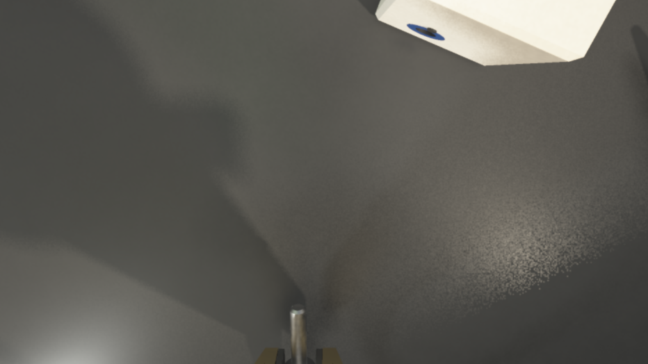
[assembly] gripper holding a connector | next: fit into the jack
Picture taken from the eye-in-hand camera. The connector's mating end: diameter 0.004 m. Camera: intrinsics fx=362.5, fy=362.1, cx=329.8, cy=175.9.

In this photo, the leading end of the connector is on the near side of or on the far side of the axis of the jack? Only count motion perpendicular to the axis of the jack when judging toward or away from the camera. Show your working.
Tip at (297, 307), jack at (425, 32)
Gap along the axis ≈ 69.8 mm
Pushed straight in, it lands at (419, 24)
Its miss has a component of 5.0 px to the near side
Scale that way ≈ 0.98 px/mm
Offset = 5.0 / 0.98 = 5.1 mm
Answer: Near side
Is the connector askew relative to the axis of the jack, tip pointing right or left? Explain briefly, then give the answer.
Tip at (297, 307)
10 mm back along its center line: (298, 341)
If it were straight, that would be at (284, 338)
The difference has a component of 14.4 px right
At about 3.95 px/mm, that's 14.4 / 3.95 = 3.6 mm
Its tail end leans asin(3.6 / 10) = 21° that way, so its tip points left
Answer: Left
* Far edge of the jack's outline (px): (424, 34)
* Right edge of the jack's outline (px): (436, 36)
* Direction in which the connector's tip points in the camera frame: [0.00, -0.97, -0.25]
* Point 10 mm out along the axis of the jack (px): (405, 77)
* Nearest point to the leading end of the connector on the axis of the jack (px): (309, 299)
